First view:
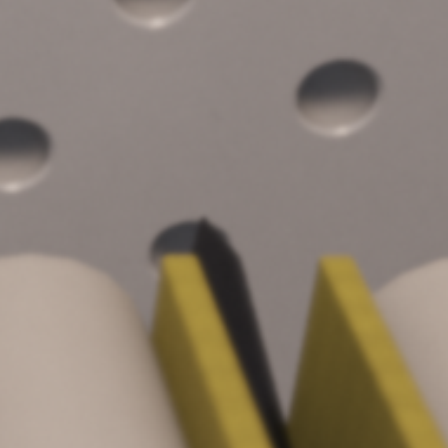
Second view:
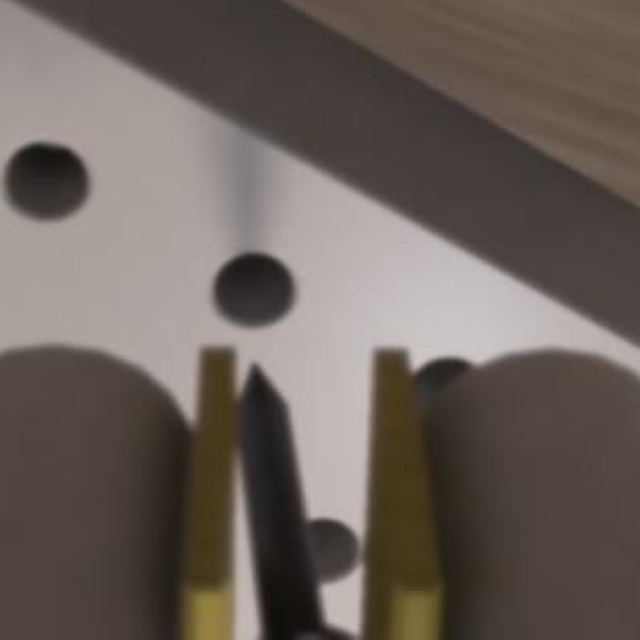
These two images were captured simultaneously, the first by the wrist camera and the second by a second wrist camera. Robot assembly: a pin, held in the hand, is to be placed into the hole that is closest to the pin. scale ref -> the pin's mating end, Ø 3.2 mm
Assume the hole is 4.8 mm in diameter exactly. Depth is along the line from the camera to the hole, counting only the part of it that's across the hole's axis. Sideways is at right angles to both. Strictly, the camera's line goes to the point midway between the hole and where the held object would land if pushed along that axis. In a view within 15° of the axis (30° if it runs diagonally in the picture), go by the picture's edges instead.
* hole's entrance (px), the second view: (253, 289)
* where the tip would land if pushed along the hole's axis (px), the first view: (197, 203)
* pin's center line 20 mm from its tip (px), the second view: (289, 601)
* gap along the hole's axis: 1.8 mm
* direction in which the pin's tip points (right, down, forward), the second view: [-0.11, -0.38, 0.92]

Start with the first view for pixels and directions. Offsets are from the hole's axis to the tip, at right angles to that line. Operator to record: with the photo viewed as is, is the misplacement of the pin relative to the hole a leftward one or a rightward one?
Rightward

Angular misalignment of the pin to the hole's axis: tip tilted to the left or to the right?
right

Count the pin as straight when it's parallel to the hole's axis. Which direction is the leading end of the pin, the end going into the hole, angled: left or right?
right

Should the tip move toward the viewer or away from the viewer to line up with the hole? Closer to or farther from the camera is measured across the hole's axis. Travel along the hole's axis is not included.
away

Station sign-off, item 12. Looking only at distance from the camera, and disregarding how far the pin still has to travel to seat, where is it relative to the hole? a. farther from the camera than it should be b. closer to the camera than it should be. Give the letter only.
b
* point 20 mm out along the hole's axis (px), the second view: (265, 511)
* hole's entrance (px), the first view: (190, 255)
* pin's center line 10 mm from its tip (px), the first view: (228, 321)
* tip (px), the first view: (203, 220)
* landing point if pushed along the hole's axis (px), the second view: (253, 347)
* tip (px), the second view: (254, 364)

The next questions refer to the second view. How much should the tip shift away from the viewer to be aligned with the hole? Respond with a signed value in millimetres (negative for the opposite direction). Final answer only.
-4.0

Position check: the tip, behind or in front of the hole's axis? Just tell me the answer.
behind
